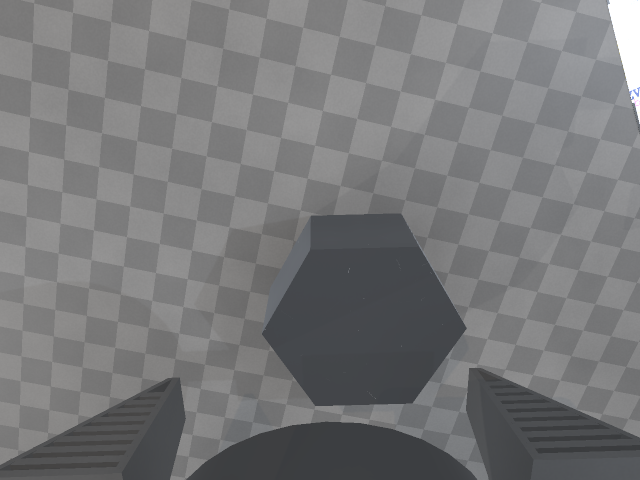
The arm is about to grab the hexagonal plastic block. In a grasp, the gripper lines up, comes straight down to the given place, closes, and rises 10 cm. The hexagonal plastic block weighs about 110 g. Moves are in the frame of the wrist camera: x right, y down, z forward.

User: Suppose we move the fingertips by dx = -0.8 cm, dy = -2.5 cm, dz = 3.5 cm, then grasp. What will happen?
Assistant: A finger hits the hexagonal plastic block on the way in.
